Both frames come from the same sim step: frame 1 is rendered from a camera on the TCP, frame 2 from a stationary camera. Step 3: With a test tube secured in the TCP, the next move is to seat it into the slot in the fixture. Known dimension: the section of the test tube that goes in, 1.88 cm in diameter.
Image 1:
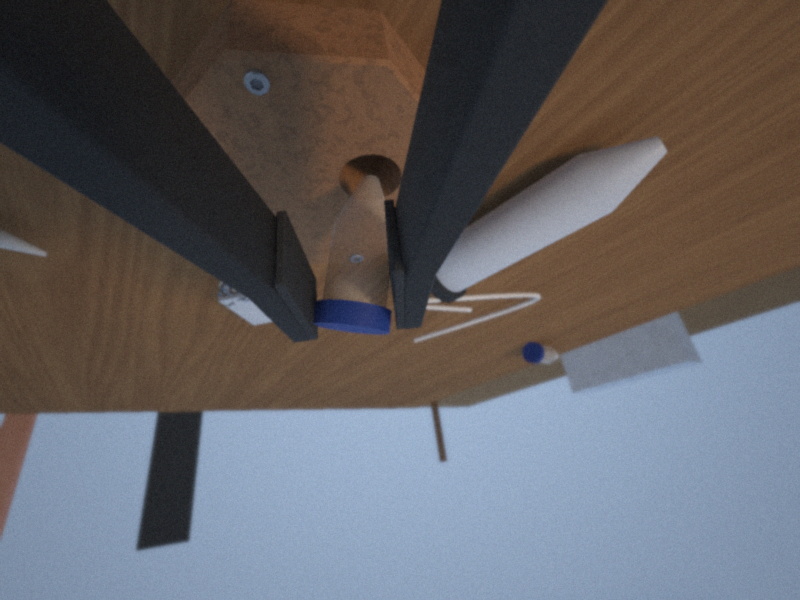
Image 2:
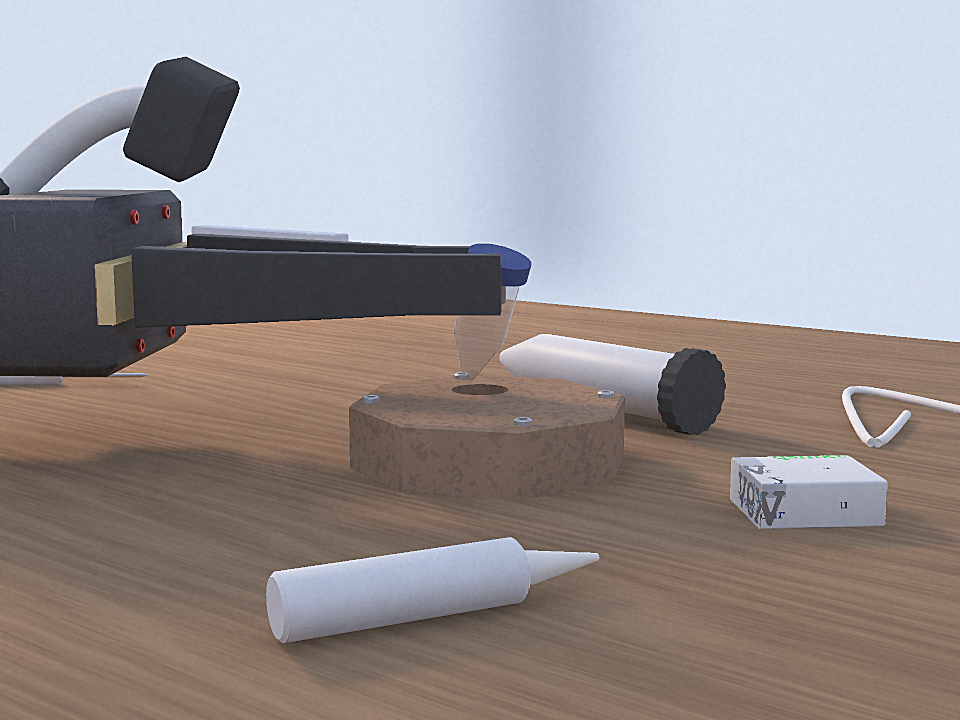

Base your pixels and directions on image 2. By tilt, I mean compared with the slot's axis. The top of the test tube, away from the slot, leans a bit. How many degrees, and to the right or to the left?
14° to the right
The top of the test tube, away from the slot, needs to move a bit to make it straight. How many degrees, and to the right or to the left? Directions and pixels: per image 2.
14° to the left
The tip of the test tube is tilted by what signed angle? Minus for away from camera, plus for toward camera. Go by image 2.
-15°
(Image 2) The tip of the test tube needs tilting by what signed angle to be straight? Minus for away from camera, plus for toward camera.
+15°
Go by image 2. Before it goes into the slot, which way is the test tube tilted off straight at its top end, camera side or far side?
Camera side
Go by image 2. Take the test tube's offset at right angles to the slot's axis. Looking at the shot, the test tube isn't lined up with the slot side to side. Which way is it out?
Left
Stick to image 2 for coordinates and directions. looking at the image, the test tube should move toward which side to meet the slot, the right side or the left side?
the right side
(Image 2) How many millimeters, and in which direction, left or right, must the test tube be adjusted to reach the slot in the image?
4.5 mm, right
